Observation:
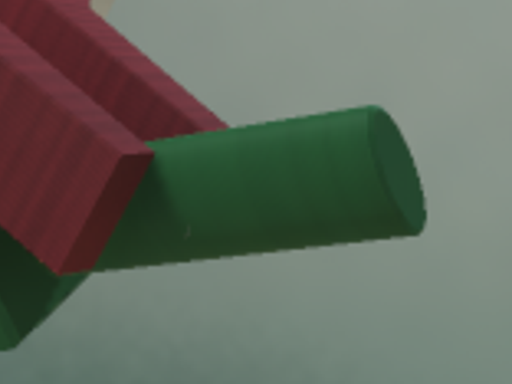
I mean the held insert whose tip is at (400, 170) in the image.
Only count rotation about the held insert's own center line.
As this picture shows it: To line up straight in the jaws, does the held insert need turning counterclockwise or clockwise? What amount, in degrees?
clockwise, 27 deg
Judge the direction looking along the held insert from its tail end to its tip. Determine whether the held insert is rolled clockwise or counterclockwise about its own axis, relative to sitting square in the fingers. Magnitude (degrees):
clockwise, 27 deg
